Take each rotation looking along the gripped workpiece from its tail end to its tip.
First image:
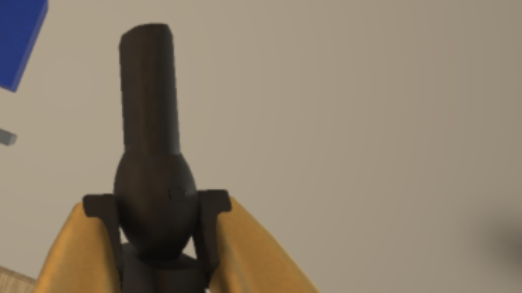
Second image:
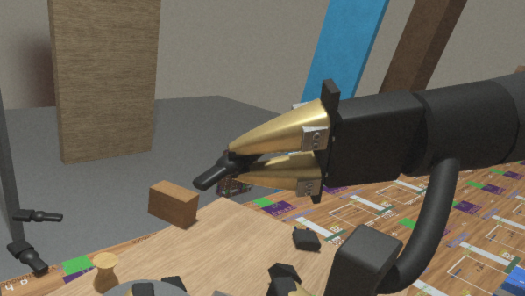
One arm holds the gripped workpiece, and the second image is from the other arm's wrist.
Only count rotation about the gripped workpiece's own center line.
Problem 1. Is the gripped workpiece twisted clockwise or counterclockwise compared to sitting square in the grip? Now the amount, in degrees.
clockwise, 13 deg
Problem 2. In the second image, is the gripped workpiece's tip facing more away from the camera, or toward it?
toward
